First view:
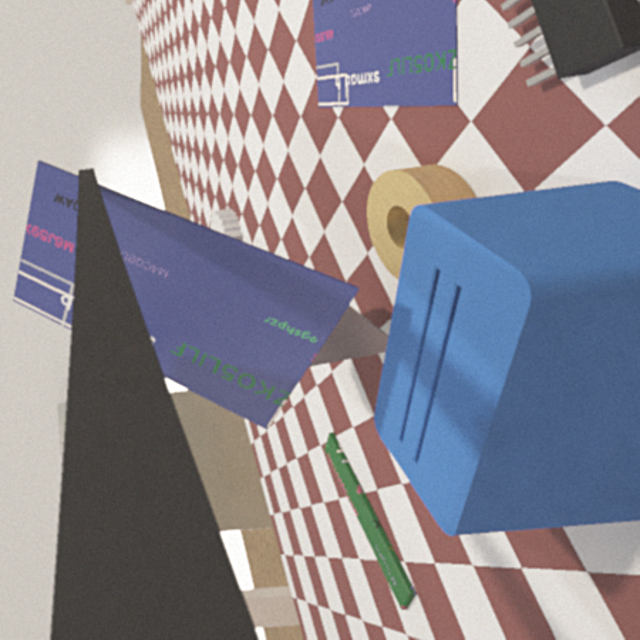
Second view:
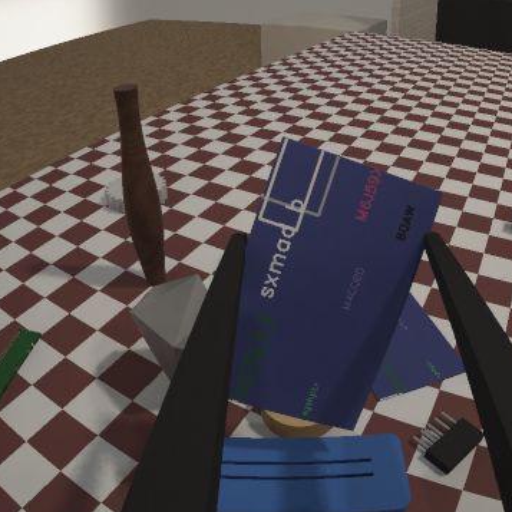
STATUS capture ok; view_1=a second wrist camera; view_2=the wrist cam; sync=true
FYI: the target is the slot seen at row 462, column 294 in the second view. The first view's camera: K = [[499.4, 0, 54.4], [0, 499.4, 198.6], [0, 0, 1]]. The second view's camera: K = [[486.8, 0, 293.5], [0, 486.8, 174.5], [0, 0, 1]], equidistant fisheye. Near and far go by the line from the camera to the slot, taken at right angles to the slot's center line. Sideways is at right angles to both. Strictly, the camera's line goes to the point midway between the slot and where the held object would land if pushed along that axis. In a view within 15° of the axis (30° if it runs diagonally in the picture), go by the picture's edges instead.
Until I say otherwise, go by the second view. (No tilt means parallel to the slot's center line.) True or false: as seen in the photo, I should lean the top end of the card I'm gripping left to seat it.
True

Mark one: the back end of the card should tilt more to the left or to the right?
left

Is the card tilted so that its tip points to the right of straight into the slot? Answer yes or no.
no

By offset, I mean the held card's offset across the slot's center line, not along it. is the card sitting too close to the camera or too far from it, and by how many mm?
too far from the camera, 7.8 mm

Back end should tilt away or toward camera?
toward

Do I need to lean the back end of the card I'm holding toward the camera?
Yes.

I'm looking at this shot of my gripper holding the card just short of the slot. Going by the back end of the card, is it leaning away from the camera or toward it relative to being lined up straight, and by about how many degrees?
Away from the camera, 27°

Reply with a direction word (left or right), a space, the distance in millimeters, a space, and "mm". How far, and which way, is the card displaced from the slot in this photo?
left 5.3 mm

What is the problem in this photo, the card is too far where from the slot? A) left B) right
A
